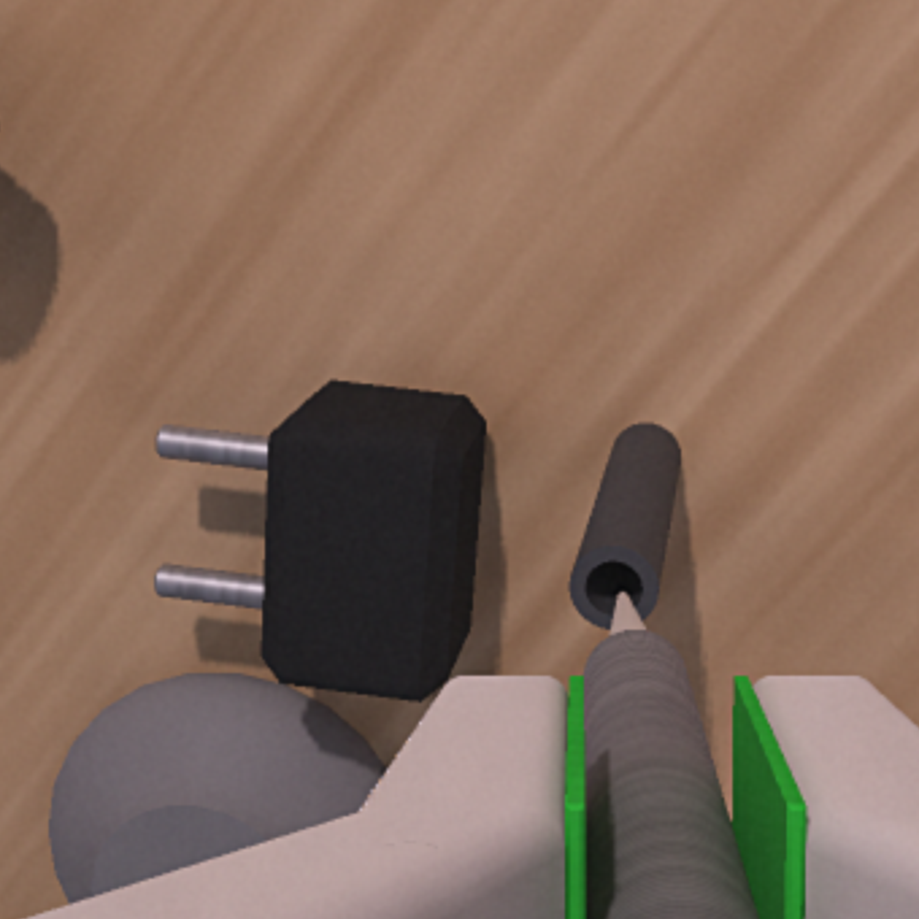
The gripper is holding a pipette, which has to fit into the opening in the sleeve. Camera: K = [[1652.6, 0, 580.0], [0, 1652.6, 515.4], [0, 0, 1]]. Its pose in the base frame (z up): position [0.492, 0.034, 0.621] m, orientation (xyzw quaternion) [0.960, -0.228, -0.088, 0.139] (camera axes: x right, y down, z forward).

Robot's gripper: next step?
Swing the pipette's rear end 3.5 deg to the left and 11.9 deg away from the viewer, pivoting on its leading end. Shift the pipette 1.1 mm to the left. Then push it straight in.
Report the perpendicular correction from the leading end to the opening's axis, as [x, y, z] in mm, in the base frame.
[-0.8, 0.8, 0.0]
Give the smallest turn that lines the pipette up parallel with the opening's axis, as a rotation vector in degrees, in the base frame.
[7, -10, 0]
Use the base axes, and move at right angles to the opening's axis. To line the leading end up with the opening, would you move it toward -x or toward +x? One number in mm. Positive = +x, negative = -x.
-0.8
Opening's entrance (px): (613, 588)
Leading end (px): (622, 597)
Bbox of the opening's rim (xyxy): [585, 561, 642, 615]
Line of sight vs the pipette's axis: 10.1 deg
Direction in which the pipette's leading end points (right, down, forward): [0.00, -0.12, 0.99]
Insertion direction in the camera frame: [0.10, -0.31, 0.95]
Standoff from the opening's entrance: 1.5 mm
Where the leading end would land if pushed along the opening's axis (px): (624, 592)
